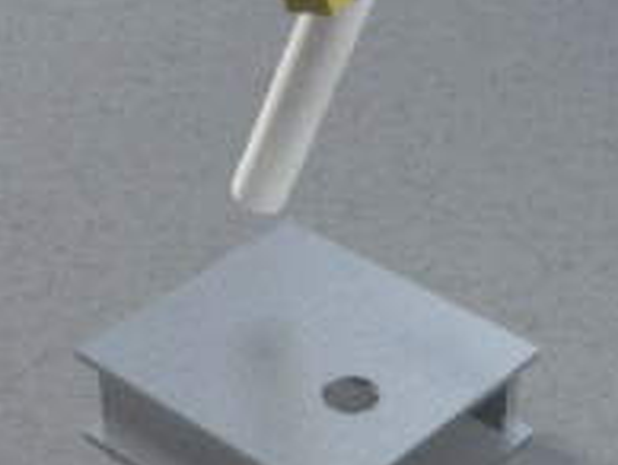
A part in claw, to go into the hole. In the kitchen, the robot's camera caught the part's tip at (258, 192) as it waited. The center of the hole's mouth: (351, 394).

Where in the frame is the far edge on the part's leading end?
(261, 172)
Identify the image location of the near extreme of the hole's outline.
(352, 413)
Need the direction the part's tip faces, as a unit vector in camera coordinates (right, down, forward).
[-0.31, 0.60, 0.74]
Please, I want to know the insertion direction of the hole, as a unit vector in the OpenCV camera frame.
[-0.01, 0.82, 0.57]
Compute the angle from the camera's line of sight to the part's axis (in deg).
42°
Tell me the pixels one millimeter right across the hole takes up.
5.7
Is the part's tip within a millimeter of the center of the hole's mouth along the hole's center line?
No
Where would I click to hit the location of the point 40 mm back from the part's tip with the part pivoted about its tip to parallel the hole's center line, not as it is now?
(252, 1)
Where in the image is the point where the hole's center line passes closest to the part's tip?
(351, 316)
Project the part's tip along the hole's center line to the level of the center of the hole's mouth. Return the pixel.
(261, 267)
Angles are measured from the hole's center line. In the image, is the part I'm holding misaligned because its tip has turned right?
No
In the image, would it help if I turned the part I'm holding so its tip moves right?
Yes
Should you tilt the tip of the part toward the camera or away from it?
toward
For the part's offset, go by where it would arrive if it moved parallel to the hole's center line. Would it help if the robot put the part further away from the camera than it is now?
No
